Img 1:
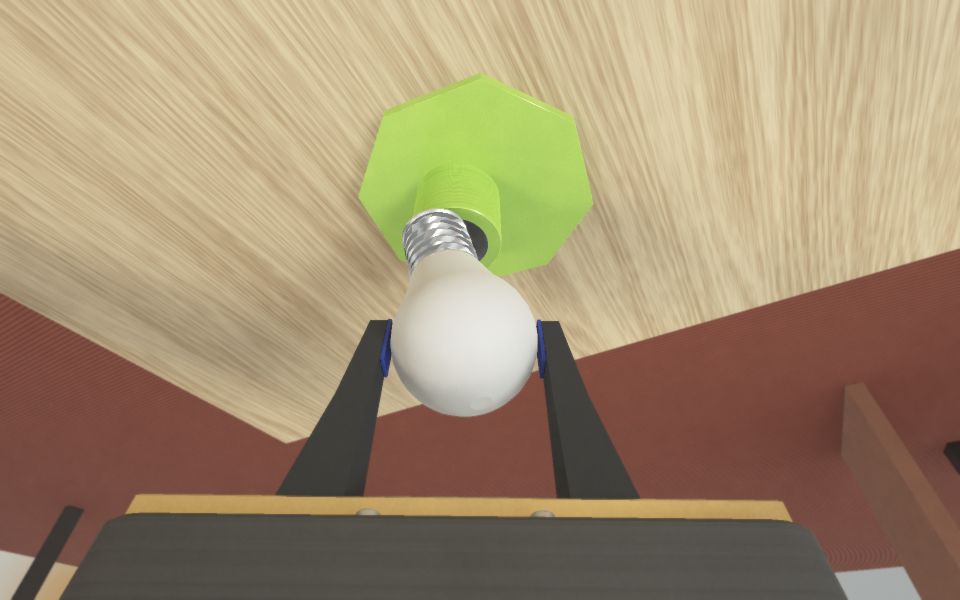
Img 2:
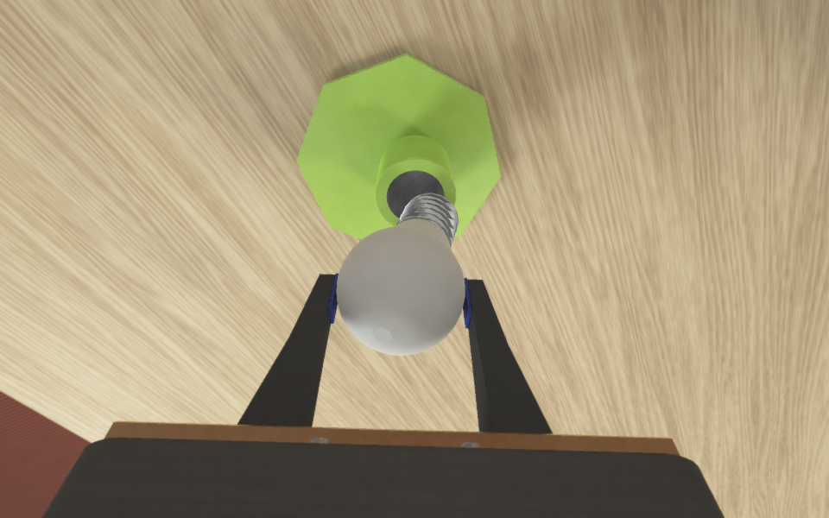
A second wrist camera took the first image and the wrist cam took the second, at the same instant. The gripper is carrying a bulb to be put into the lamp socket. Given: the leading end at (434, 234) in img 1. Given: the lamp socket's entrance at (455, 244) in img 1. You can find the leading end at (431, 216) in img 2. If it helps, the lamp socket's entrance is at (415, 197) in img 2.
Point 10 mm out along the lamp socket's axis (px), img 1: (454, 261)
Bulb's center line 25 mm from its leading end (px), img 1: (446, 277)
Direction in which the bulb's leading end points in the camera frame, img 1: [-0.23, -0.71, 0.67]
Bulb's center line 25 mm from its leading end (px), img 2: (419, 245)
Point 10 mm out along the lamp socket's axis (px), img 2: (415, 208)
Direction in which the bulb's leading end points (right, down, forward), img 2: [0.25, -0.56, 0.79]
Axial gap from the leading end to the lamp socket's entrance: 3.0 mm
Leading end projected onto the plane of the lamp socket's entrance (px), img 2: (431, 213)
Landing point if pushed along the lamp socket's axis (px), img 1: (434, 229)
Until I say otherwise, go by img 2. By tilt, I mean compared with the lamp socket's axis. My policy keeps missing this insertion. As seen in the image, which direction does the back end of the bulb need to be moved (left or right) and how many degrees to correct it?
Right, 13.8 degrees
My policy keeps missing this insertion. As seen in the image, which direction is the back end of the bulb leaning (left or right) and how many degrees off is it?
Left, 13.8 degrees
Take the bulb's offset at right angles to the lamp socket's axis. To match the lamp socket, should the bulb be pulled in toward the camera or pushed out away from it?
Pulled in
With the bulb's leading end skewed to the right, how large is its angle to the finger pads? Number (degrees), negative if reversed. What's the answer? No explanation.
13.8
